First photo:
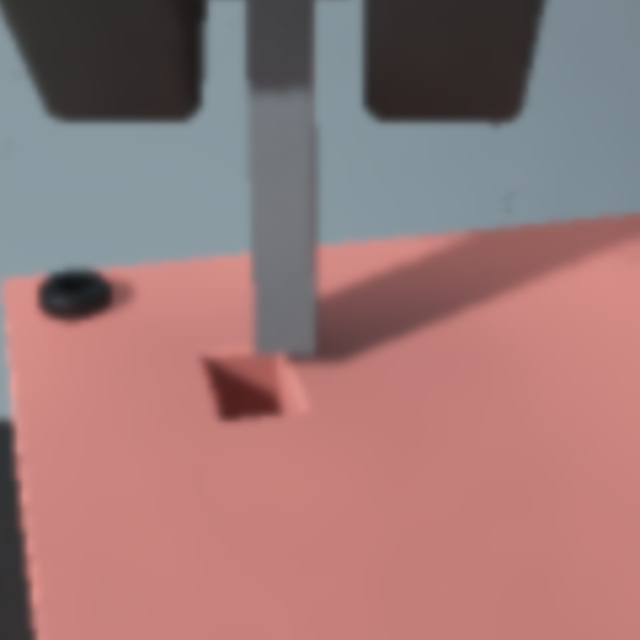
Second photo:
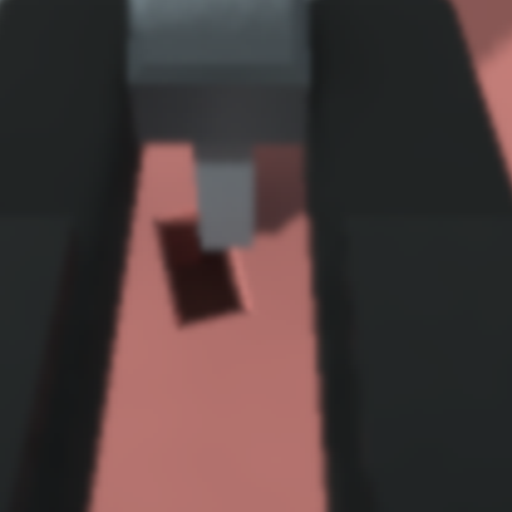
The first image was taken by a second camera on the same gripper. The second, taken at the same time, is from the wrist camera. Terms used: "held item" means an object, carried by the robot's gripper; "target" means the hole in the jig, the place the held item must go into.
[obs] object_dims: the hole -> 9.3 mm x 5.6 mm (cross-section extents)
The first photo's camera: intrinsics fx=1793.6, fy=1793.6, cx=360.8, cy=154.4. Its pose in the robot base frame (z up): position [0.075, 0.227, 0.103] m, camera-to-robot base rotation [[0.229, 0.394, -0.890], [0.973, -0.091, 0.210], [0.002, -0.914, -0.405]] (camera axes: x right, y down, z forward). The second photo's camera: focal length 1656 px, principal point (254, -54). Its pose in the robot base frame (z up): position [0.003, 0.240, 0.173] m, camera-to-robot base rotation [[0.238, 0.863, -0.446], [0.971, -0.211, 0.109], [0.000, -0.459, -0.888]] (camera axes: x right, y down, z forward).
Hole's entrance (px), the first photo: (252, 380)
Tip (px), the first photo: (286, 328)
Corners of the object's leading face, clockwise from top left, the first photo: (260, 302), (317, 302), (314, 355), (253, 355)
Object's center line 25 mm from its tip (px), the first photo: (281, 16)
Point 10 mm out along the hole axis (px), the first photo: (249, 259)
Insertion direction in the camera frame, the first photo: [0.00, 0.91, 0.40]
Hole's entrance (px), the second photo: (201, 262)
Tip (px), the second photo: (228, 201)
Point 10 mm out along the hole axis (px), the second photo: (197, 226)
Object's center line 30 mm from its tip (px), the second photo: (222, 63)
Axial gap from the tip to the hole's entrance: 1.6 mm
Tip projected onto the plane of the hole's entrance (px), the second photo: (228, 207)
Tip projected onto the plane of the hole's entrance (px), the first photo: (286, 346)
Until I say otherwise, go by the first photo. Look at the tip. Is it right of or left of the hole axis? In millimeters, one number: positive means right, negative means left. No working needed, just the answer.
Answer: 2.6
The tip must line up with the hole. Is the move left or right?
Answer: Left
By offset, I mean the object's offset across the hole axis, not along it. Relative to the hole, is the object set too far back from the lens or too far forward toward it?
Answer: Too far back from the lens, 4.8 mm.
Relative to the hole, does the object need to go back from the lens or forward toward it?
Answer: Forward toward the lens, 4.8 mm.
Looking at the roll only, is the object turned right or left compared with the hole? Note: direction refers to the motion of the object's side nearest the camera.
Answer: Left
